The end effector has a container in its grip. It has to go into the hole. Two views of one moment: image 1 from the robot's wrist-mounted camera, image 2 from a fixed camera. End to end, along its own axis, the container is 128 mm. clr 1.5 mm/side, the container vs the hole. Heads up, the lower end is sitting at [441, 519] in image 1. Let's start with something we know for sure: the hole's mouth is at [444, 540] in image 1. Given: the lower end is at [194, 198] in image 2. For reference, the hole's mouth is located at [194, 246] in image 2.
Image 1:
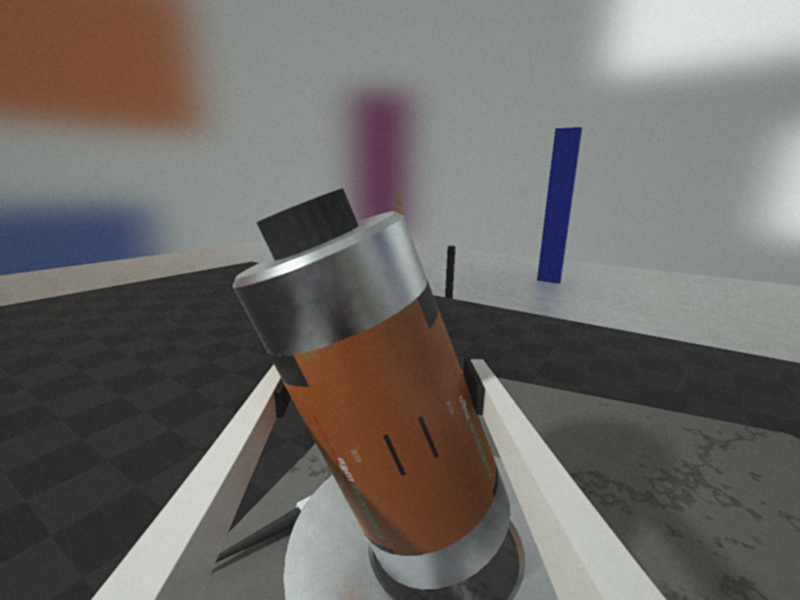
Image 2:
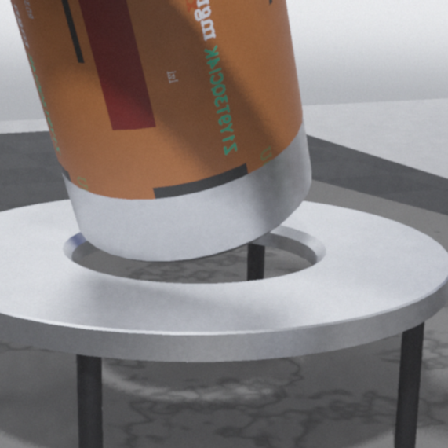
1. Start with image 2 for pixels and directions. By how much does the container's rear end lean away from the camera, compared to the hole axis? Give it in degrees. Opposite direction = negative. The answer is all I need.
-19

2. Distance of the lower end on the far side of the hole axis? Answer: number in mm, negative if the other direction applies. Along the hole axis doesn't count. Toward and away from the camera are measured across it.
-2

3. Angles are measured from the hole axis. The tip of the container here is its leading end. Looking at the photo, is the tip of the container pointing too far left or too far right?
It's pointing too far right.

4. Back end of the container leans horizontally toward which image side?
Left
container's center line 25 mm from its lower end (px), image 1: [419, 470]
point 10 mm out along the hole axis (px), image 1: [446, 520]
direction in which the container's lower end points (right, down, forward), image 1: [0.36, 0.89, 0.28]
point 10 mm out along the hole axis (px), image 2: [194, 204]
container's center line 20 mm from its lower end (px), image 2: [177, 122]
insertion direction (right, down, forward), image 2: [-0.01, 0.95, 0.30]
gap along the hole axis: 12 mm
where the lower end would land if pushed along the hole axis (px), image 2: [193, 248]
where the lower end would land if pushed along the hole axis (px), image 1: [439, 542]

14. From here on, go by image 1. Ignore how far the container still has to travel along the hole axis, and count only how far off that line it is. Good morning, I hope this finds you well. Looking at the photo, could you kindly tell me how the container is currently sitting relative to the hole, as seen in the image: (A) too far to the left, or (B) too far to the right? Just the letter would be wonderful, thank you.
A
